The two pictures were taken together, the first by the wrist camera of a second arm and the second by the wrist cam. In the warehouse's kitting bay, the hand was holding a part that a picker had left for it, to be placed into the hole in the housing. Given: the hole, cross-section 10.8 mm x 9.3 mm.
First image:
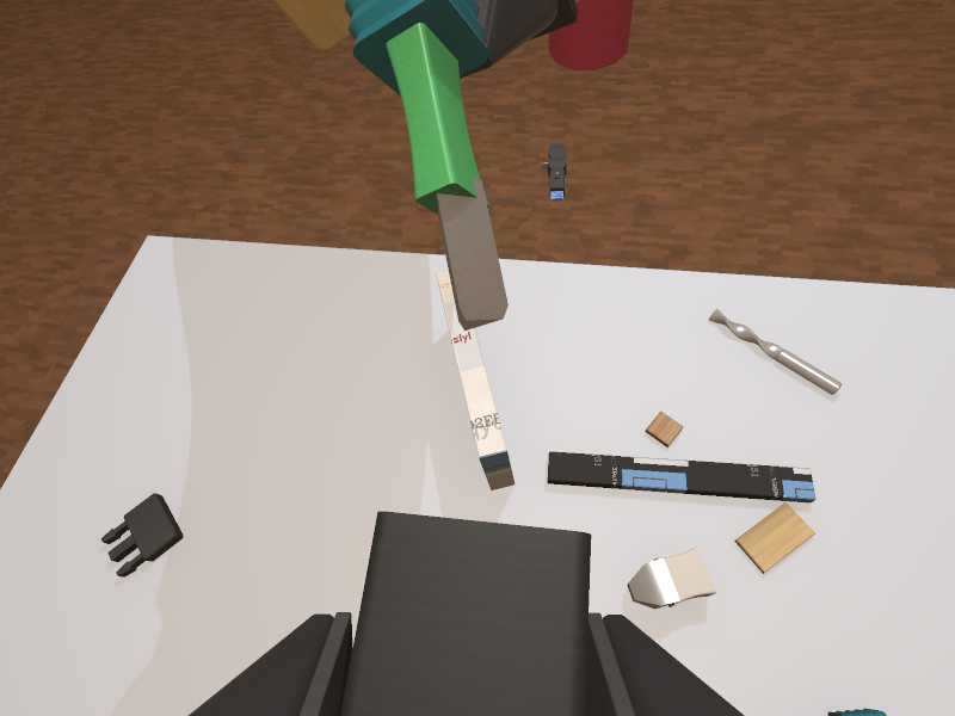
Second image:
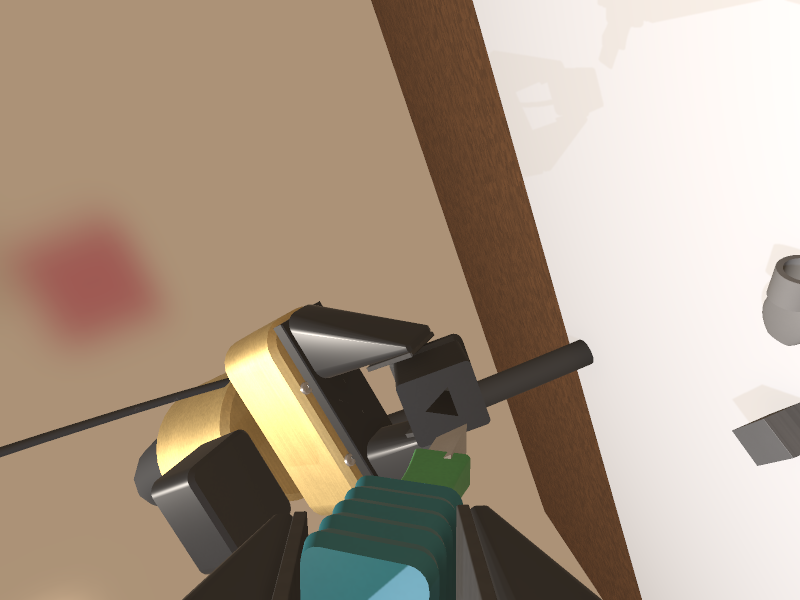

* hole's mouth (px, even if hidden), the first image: (493, 534)
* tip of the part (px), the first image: (477, 323)
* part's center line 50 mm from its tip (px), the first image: (418, 30)
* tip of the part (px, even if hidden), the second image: (457, 437)
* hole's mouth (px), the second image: (443, 405)
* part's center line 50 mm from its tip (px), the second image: (398, 551)
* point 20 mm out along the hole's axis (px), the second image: (454, 437)
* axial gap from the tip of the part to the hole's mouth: 29.7 mm
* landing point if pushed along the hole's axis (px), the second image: (441, 388)
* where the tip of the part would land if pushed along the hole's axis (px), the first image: (451, 530)
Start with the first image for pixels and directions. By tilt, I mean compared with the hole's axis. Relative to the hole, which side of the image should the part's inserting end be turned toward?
Left
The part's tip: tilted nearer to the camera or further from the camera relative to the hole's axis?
further
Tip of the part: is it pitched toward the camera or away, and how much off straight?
Away, 13°
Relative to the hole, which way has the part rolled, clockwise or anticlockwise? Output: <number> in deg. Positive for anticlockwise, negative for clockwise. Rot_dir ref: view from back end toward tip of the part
-20
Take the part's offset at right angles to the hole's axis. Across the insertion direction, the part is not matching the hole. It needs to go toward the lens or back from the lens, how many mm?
Toward the lens, 2.0 mm.
